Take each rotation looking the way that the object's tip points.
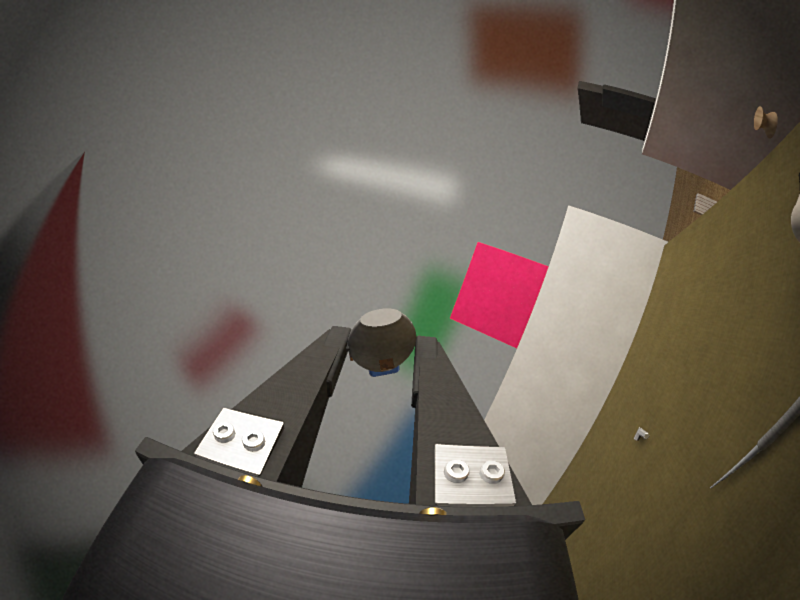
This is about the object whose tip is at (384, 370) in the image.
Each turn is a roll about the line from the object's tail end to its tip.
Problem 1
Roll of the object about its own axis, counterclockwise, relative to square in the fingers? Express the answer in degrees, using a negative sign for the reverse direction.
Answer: 18.3

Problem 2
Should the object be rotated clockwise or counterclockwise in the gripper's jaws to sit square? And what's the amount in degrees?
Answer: Clockwise, 18.3°

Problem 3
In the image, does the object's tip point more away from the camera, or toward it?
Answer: Away
